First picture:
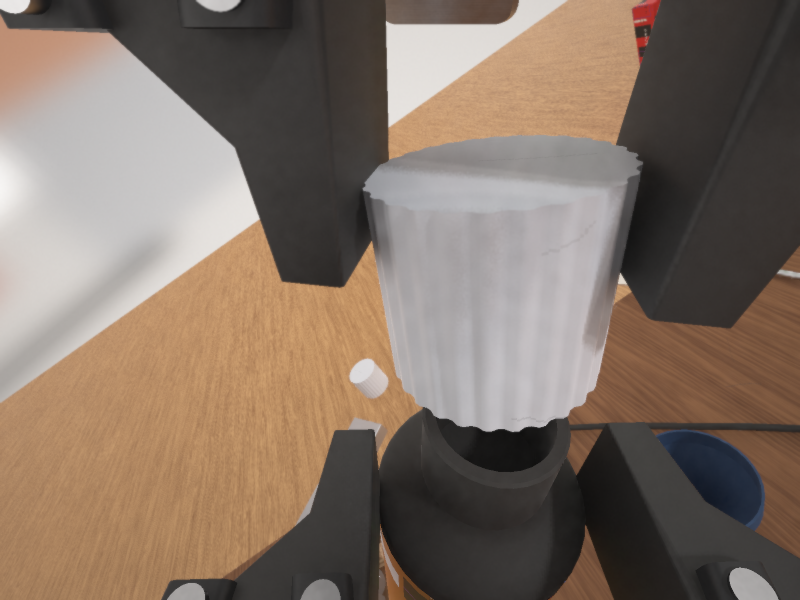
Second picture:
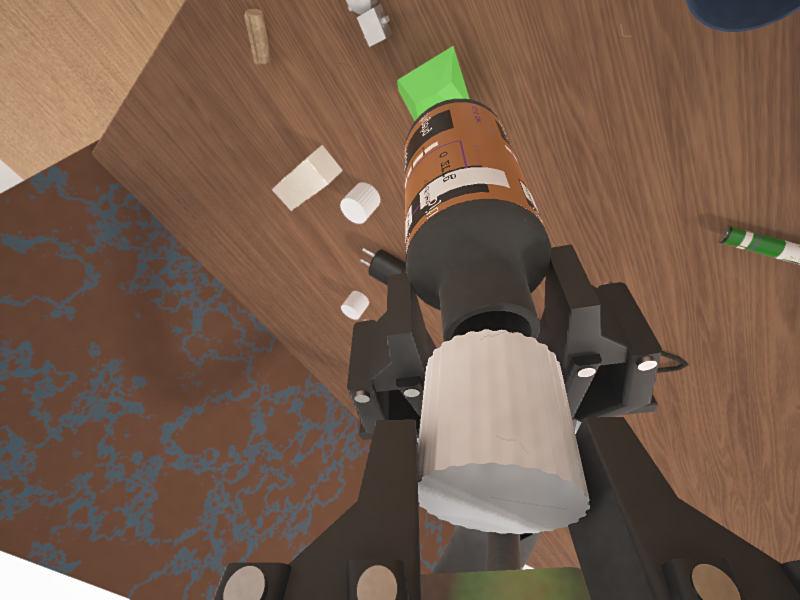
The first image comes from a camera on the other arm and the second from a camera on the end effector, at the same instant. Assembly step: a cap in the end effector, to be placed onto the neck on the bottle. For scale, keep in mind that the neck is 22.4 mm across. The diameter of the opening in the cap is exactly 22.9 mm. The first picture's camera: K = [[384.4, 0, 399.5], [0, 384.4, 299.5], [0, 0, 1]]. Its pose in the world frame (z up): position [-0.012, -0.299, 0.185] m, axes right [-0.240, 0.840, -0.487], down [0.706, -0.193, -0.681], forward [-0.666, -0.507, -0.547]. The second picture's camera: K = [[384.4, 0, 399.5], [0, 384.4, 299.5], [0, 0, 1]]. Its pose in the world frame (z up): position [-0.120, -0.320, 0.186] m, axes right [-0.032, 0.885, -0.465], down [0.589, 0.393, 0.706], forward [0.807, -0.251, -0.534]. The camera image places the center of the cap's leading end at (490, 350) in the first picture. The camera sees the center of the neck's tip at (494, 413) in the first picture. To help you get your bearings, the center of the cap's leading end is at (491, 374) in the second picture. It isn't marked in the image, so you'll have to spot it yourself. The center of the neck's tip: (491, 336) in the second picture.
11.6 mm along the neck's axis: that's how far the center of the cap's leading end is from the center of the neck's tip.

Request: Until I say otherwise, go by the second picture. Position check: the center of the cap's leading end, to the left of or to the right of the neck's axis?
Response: left
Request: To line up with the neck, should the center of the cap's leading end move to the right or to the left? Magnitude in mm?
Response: right, 1.6 mm
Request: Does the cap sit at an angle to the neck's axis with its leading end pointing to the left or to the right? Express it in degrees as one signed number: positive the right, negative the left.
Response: 5.9
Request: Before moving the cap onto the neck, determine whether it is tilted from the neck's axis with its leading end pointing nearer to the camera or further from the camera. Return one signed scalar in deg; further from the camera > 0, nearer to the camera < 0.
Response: 7.3
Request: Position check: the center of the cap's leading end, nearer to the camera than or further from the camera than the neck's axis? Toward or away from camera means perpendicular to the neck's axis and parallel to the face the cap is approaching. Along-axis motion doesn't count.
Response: nearer
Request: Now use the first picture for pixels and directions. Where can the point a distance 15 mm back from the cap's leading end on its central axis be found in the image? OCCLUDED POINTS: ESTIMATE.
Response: (490, 255)
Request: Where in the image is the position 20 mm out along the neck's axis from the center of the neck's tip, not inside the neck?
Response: (518, 318)
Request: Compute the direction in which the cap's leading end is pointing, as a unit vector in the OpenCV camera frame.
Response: [0.13, 0.83, 0.54]
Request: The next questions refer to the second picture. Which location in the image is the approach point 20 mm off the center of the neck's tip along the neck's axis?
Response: (507, 416)
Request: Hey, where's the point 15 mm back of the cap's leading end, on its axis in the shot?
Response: (494, 441)
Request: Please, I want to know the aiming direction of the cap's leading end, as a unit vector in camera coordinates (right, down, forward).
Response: [0.13, -0.66, 0.74]
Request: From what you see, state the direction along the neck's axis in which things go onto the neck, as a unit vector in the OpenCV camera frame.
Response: [0.00, -0.74, 0.68]
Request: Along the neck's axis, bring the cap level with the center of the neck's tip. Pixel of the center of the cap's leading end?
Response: (483, 330)
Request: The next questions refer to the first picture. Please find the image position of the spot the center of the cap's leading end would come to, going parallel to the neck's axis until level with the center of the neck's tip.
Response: (480, 400)
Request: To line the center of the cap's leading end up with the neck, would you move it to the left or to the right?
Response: right
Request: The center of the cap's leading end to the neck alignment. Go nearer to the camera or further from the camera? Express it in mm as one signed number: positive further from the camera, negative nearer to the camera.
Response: -1.7
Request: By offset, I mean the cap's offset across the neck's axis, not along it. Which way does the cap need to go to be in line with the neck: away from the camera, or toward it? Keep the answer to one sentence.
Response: It needs to go toward the camera.
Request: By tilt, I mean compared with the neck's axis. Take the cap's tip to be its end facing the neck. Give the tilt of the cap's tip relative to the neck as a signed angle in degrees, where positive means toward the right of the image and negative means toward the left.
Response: +8.3°
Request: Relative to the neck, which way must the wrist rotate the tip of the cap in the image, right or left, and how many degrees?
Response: Left, 8.3 degrees
